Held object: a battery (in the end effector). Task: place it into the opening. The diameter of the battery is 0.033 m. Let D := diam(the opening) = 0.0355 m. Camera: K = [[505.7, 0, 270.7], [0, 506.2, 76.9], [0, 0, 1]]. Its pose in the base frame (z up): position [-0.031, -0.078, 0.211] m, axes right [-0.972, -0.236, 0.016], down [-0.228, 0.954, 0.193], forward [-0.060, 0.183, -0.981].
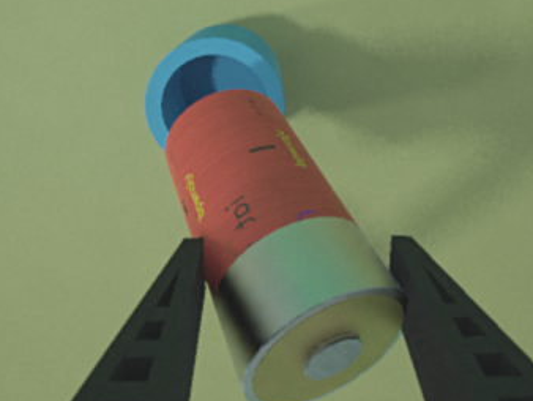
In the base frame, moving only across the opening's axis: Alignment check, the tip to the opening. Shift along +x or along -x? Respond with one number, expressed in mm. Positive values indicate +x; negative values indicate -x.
6
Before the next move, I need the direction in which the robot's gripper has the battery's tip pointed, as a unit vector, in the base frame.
[0.43, -0.26, -0.86]
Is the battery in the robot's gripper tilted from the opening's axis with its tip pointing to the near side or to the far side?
Near side
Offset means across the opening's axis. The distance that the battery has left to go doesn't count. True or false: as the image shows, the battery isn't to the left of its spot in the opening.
True
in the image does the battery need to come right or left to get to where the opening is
left
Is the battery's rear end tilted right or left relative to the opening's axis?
Right
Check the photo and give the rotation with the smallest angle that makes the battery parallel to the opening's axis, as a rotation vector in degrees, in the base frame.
[16, 26, 0]
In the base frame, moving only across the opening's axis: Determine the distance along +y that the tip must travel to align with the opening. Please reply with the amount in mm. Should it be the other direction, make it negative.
1
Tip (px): (225, 140)
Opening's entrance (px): (214, 107)
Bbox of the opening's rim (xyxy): [161, 54, 268, 158]
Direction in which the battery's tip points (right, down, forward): [-0.37, -0.52, 0.77]
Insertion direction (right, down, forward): [-0.02, -0.19, 0.98]
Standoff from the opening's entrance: 32 mm
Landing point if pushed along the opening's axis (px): (232, 109)
